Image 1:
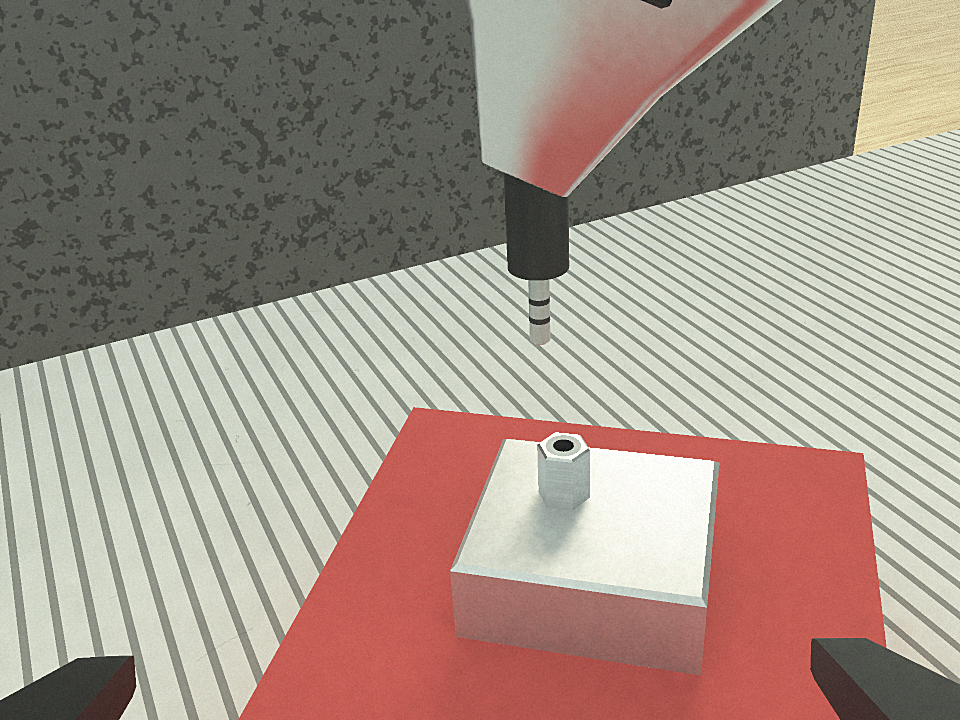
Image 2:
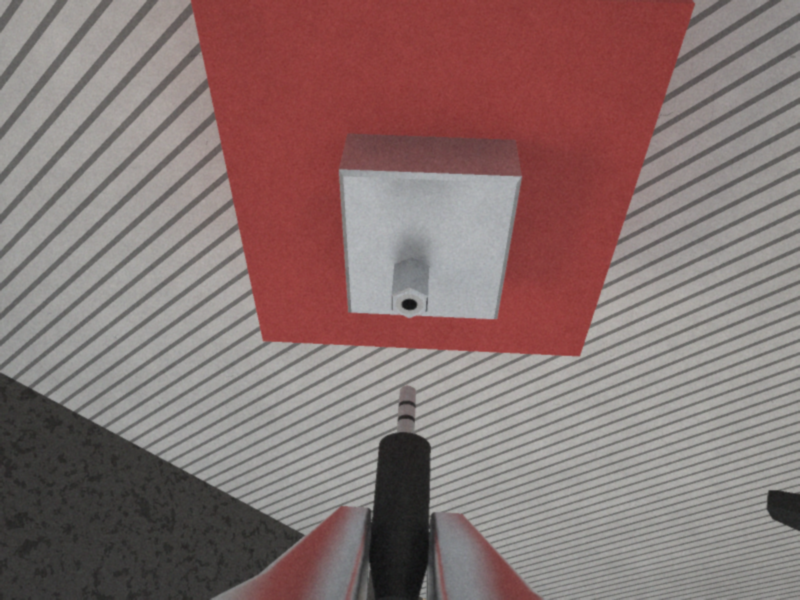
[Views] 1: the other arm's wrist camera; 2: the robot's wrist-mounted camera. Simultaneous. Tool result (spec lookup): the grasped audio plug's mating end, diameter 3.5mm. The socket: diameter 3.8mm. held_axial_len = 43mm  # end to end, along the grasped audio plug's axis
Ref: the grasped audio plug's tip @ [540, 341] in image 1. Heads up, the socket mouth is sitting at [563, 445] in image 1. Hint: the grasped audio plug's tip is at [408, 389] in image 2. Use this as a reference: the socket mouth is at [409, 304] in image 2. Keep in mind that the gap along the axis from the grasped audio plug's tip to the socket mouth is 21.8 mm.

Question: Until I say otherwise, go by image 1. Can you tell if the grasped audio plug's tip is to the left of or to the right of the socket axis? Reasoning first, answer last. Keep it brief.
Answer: Leading end at [540, 341], socket at [563, 445]
Gap along the axis ≈ 21.8 mm
Pushed straight in, it lands at [542, 445]
Its miss has a component of 20.6 px left
Scale that way ≈ 5.55 px/mm
Offset = 20.6 / 5.55 = 3.7 mm
=> Left
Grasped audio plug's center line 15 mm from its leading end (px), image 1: [538, 261]
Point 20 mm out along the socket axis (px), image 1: [562, 350]
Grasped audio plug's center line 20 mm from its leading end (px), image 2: [403, 475]
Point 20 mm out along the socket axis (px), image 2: [405, 371]
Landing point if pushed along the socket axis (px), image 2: [412, 315]

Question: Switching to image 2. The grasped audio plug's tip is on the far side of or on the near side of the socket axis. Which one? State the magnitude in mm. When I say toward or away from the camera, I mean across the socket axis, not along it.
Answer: 3.6 mm to the far side

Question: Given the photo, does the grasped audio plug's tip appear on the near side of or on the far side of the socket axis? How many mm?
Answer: 3.6 mm to the far side
